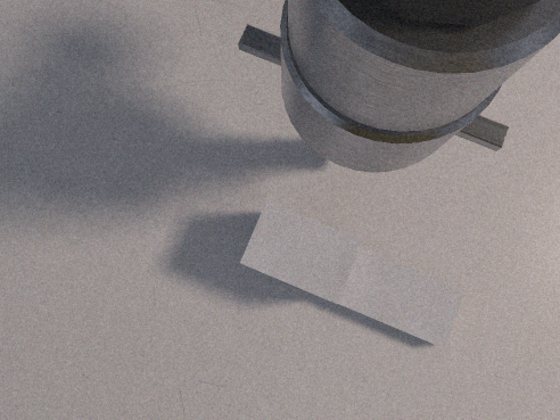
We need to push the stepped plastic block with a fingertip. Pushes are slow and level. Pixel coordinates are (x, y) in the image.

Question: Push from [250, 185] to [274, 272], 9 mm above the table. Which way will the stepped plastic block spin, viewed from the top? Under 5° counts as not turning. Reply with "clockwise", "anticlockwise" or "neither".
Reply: anticlockwise

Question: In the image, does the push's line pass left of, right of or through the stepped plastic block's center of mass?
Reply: Left of it

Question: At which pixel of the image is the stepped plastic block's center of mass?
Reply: [328, 265]

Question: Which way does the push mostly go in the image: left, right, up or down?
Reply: down
